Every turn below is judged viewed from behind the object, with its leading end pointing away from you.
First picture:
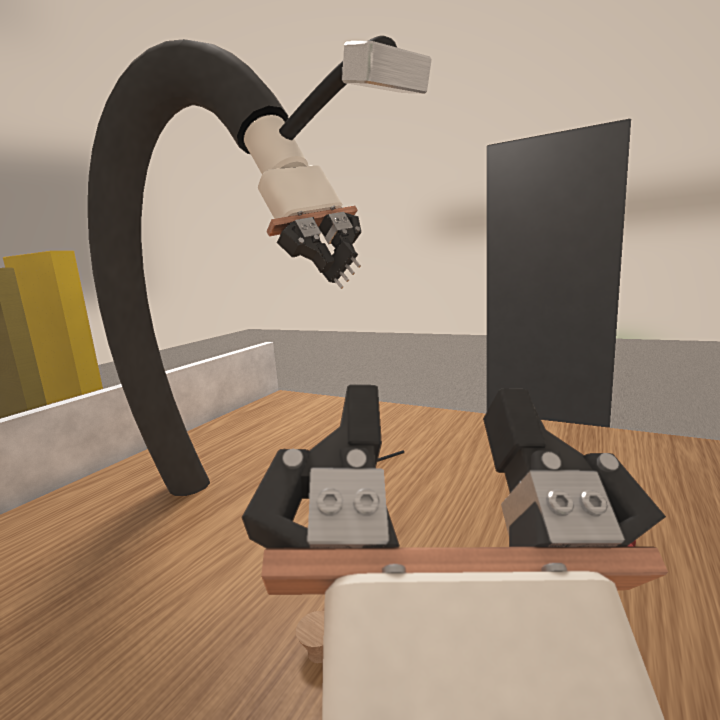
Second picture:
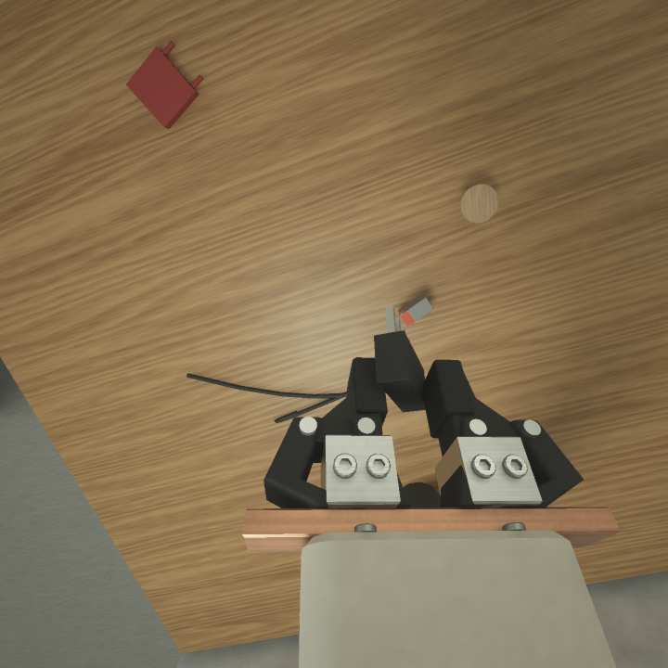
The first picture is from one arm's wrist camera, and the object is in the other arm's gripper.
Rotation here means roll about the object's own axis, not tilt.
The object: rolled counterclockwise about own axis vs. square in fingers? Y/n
yes
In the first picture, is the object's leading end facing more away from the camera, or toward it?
toward
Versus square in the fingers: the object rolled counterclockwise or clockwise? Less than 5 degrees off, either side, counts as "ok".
counterclockwise
